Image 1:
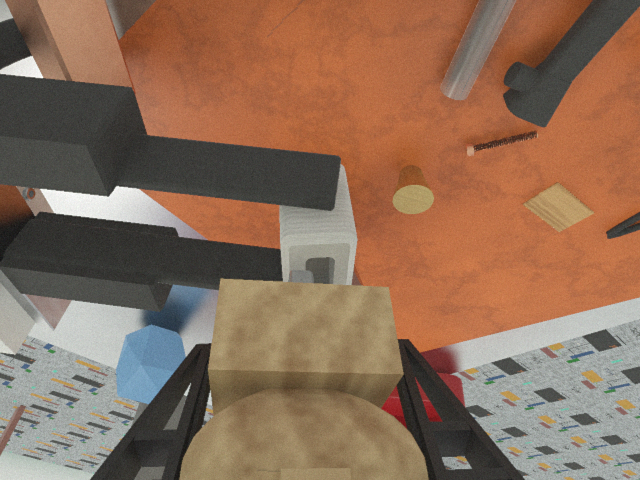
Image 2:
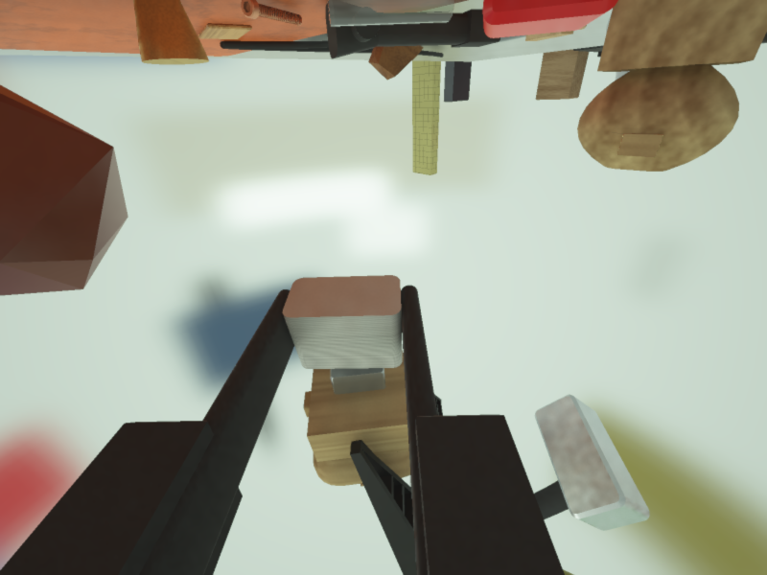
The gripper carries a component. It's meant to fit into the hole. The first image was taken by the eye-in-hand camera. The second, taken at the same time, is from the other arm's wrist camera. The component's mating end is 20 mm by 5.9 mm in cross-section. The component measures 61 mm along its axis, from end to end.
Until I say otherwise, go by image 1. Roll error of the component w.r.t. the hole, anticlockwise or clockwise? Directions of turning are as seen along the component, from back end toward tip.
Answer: clockwise

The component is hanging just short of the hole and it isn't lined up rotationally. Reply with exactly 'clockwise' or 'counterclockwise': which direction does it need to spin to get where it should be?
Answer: counterclockwise

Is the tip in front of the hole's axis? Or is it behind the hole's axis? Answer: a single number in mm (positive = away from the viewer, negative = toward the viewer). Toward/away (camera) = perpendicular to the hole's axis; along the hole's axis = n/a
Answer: -1.4

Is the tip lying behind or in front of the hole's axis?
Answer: in front

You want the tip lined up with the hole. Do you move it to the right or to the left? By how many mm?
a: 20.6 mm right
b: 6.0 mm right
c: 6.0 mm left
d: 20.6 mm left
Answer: b

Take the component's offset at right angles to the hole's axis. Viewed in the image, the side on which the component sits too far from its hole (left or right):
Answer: Left

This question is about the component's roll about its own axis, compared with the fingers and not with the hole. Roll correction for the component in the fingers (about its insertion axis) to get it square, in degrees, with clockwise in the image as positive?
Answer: -6.7°

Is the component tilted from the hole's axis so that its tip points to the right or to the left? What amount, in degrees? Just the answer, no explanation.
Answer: right, 2.3°

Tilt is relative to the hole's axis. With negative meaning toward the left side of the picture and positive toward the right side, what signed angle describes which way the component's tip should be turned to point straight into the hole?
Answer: -2.3°

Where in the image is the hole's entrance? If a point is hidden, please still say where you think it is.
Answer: (319, 282)

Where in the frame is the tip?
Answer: (297, 292)

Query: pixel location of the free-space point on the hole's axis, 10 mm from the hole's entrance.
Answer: (322, 314)

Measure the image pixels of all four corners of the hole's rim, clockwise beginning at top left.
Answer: (305, 258), (335, 256), (331, 303), (305, 305)

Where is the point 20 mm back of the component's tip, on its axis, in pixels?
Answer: (297, 364)

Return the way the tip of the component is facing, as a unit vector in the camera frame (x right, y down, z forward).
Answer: [-0.04, -0.75, 0.66]

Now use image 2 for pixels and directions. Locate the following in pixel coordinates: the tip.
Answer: (357, 368)

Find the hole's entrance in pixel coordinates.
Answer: (354, 349)

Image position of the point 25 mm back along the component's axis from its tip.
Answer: (363, 405)

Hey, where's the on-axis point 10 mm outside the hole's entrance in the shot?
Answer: (357, 365)

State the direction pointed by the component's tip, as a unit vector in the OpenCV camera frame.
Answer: [-0.05, -0.78, -0.62]

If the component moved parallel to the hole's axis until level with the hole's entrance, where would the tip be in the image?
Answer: (355, 362)

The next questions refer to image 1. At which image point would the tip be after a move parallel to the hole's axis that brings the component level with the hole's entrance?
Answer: (296, 281)

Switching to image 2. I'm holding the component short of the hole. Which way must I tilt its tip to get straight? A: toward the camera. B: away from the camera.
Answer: A
